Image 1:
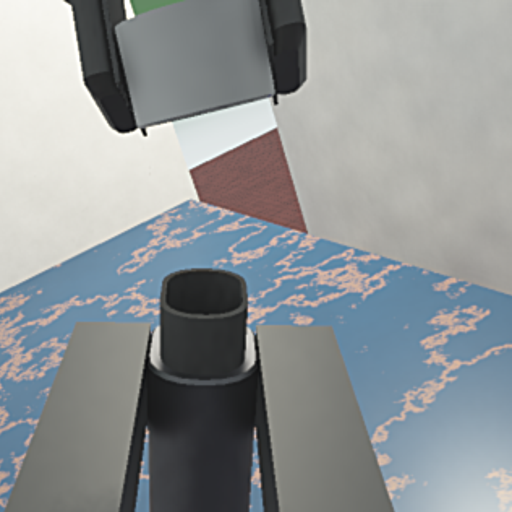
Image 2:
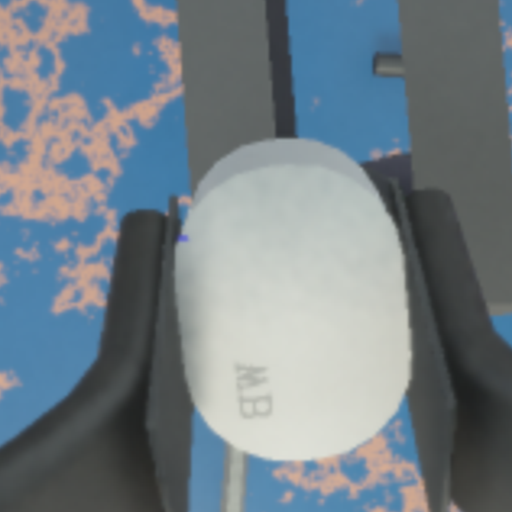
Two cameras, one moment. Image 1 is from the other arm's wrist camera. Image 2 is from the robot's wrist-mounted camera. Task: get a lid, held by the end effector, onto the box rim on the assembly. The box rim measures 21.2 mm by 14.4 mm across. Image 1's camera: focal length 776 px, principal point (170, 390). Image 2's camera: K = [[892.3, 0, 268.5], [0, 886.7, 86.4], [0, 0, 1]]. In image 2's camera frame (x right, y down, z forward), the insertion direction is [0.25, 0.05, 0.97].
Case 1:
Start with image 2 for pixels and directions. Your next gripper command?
Tilt the lid's back end 14 deg left and 10 deg up in the image, pivoting on its leading end. Move the lid 4.4 mm down in the image. Then push it straight on.
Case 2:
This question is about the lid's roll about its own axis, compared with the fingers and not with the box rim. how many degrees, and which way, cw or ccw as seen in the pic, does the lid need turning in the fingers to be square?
2° cw
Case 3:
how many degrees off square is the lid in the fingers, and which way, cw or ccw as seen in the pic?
2° ccw
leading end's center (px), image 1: (206, 112)
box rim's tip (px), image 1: (204, 291)
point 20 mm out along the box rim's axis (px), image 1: (206, 170)
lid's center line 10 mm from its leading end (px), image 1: (191, 38)
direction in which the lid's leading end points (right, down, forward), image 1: [0.22, 0.92, 0.31]
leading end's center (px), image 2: (289, 267)
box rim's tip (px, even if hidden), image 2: (340, 268)
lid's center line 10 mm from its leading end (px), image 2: (292, 303)
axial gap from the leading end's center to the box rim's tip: 29.3 mm
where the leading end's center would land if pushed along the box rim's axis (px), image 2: (339, 234)
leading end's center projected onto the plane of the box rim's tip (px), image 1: (202, 302)
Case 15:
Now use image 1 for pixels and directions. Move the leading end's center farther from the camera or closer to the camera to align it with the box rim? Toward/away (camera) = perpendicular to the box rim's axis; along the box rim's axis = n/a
farther
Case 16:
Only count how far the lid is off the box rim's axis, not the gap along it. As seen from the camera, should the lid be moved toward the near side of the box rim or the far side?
far
